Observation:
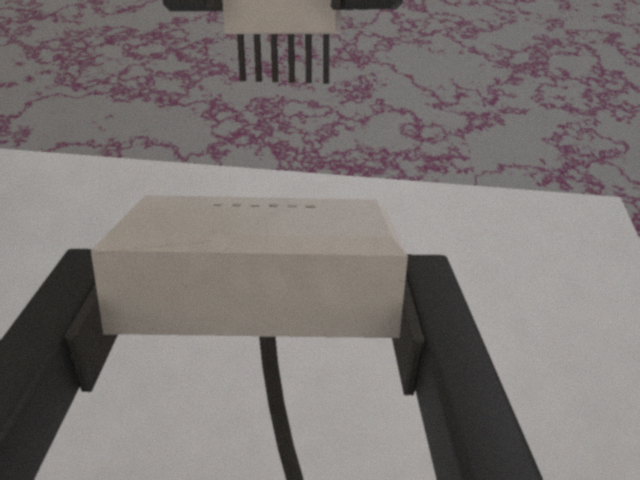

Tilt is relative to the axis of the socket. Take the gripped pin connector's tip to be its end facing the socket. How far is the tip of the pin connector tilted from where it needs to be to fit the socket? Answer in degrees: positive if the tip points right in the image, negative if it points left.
+2°
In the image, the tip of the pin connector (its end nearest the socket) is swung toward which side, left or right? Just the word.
right
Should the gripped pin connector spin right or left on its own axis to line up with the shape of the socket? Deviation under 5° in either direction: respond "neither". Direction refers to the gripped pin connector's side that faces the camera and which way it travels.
right
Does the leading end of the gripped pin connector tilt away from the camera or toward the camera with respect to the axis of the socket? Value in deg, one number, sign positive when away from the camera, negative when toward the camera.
+1
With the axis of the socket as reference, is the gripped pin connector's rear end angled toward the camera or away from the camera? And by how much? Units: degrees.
toward, 1°
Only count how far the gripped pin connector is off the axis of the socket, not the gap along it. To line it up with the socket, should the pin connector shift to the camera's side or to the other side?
the camera's side
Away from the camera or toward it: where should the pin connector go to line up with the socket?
Toward it
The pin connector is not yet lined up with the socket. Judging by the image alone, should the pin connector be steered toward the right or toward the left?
Toward the left
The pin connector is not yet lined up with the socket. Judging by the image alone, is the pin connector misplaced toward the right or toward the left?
Toward the right
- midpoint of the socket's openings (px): [263, 205]
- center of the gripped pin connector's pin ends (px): [283, 82]
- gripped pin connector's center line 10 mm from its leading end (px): [282, 28]
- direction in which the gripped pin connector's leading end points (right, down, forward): [0.01, 0.91, 0.40]
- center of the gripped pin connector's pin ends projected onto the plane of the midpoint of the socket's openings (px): [283, 184]
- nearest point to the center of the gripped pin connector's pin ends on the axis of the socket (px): [262, 89]
